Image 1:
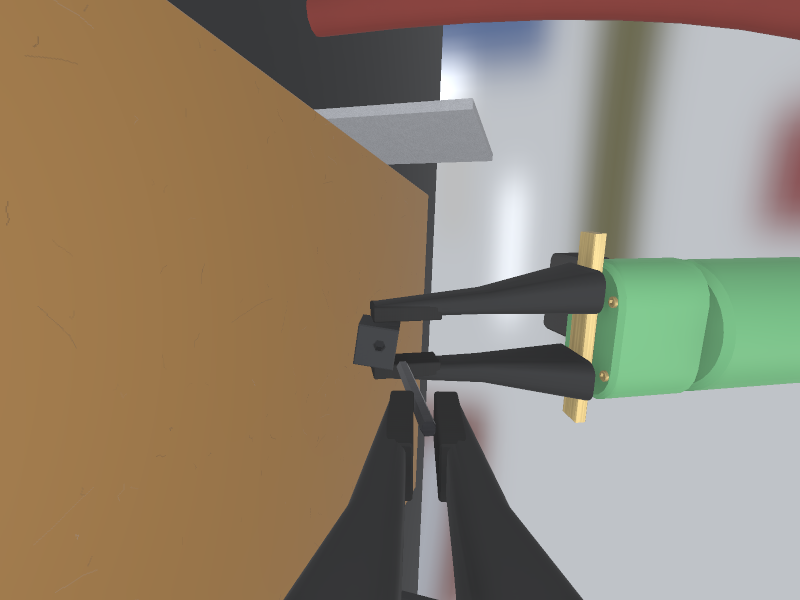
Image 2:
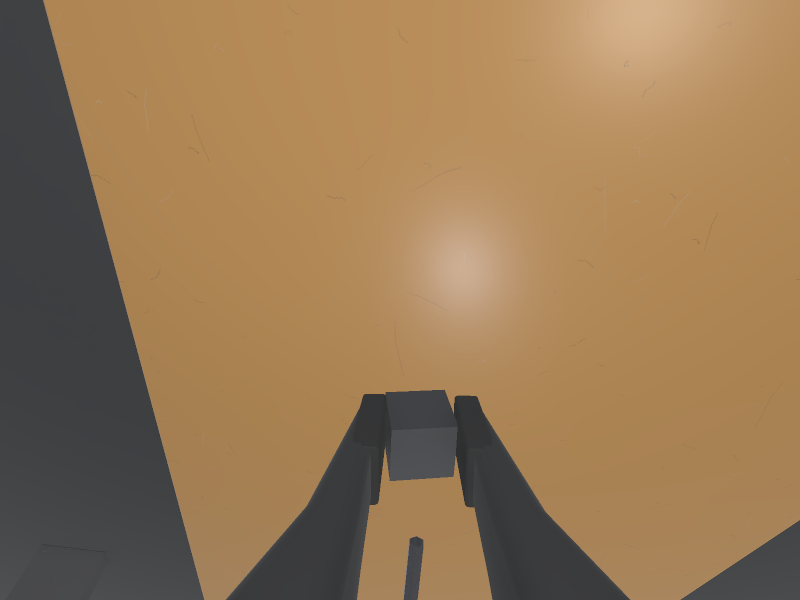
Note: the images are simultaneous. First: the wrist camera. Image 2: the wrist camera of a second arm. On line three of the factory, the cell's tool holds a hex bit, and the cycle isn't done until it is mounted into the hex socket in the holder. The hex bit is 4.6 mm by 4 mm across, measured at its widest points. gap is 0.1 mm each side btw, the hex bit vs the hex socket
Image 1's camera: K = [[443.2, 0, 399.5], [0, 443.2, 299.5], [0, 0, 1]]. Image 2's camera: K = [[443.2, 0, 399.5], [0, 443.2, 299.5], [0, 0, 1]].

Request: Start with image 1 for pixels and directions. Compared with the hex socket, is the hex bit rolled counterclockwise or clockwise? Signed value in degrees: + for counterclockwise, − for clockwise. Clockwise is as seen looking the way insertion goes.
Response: 9

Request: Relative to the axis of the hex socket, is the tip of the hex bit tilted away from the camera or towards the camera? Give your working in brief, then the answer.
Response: Tip at (402, 366)
50 mm back along its center line: (427, 426)
If it were straight, that would be at (396, 434)
The difference has a component of 12.5 px towards the camera
At about 3.59 px/mm, that's 12.5 / 3.59 = 3.5 mm
Its tail end leans asin(3.5 / 50) = 4° that way, so its tip points away from the camera
Final answer: Away

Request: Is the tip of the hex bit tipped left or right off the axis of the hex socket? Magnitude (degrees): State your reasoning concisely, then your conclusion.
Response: Tip at (402, 366)
50 mm back along its center line: (427, 426)
If it were straight, that would be at (396, 434)
The difference has a component of 29.3 px right
At about 3.9 px/mm, that's 29.3 / 3.9 = 7.5 mm
Its tail end leans asin(7.5 / 50) = 9° that way, so its tip points left
Final answer: Left, 9°
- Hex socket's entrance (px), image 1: (378, 346)
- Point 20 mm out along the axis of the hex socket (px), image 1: (374, 363)
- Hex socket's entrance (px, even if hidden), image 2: (414, 461)
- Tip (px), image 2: (416, 541)
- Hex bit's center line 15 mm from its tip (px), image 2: (411, 585)
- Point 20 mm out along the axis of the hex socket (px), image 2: (411, 513)
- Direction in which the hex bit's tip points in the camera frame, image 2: [0.08, -0.97, -0.23]
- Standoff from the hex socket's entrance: 18.9 mm
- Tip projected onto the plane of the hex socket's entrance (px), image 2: (420, 489)
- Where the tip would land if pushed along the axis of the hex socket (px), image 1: (404, 350)
